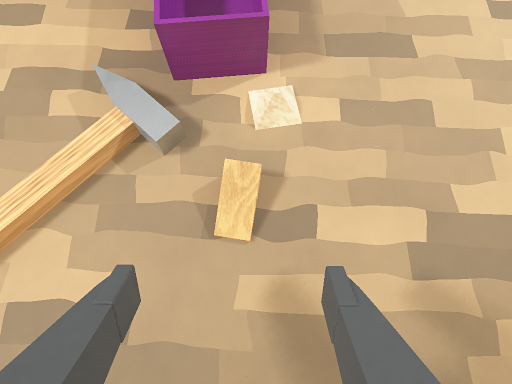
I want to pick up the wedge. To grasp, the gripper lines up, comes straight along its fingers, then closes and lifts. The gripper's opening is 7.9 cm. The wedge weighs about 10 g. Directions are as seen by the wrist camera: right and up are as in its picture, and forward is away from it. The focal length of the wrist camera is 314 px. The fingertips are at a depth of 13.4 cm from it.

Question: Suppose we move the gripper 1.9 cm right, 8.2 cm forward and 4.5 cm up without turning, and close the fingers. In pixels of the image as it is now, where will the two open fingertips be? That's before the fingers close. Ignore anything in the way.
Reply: [210, 184] and [325, 184]

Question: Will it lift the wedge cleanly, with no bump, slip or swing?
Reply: Yes
